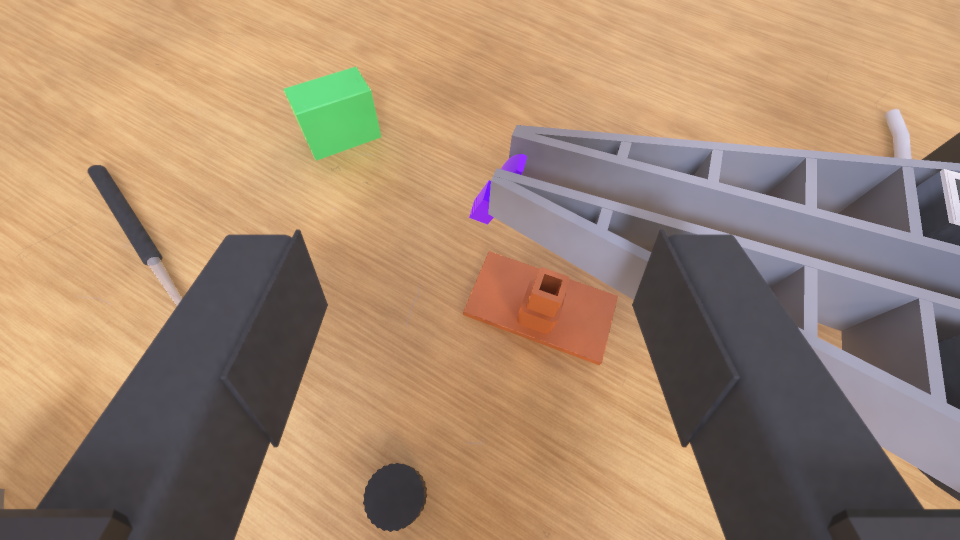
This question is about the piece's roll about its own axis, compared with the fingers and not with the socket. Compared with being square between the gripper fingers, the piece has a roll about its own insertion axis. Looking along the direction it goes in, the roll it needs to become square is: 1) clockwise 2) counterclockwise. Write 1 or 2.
1

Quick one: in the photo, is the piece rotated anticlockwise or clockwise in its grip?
It's rotated anticlockwise in its grip.

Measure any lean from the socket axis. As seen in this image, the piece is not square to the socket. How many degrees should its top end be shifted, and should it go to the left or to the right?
16.4 degrees, to the left

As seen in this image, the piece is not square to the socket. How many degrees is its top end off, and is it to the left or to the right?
16.4 degrees, to the right

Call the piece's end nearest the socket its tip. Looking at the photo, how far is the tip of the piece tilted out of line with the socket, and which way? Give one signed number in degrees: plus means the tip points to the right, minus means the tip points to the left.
-16.4°

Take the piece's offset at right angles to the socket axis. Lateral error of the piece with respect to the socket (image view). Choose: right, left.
Left

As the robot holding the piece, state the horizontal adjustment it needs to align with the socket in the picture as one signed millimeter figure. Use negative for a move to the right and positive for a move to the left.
-30.6 mm

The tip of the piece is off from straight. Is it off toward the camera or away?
away

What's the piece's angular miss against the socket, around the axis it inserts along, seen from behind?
7.1 degrees counterclockwise

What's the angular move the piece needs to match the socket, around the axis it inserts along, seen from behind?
7.1 degrees clockwise

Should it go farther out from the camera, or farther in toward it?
Farther in toward the camera, 4.9 mm.

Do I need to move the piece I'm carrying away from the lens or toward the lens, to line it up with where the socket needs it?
I need to move it toward the lens.

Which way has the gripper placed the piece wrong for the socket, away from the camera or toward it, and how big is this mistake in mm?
Away from the camera, 4.9 mm.
